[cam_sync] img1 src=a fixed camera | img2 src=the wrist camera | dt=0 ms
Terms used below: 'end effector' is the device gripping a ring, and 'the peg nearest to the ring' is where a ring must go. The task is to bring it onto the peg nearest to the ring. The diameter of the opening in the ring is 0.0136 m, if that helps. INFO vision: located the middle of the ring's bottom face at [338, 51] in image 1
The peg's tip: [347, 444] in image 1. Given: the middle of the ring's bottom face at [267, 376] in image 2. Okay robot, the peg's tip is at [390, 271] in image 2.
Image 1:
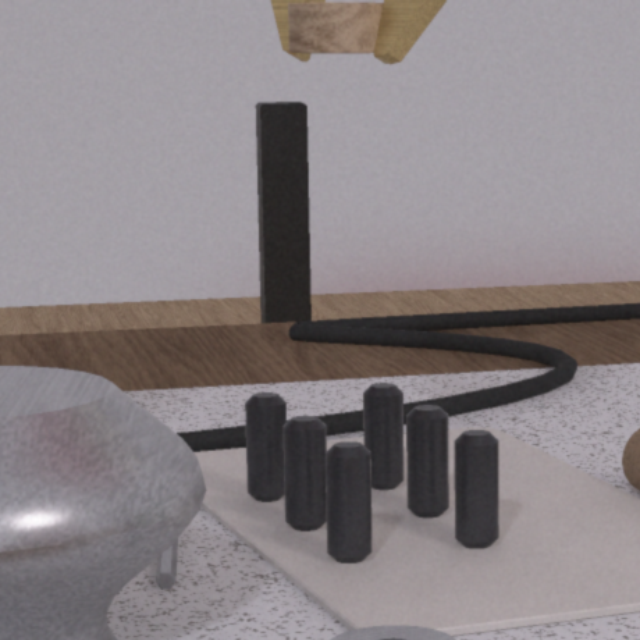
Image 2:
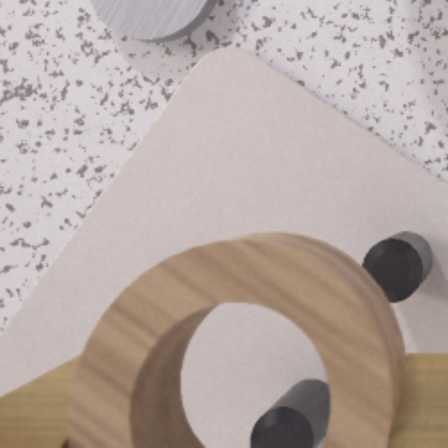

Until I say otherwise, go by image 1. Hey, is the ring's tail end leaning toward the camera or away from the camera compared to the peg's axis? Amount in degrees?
0°

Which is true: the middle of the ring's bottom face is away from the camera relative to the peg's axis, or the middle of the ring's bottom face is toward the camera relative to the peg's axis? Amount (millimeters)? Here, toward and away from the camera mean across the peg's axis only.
1 mm away

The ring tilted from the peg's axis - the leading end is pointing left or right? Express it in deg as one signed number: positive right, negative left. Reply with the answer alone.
0
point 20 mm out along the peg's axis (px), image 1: [346, 358]
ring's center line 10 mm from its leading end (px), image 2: [232, 406]
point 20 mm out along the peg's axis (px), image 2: [374, 284]
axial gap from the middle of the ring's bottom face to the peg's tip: 89 mm
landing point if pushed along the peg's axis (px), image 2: [395, 272]
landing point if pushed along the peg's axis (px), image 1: [345, 444]

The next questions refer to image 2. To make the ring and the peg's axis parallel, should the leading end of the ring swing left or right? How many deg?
0°
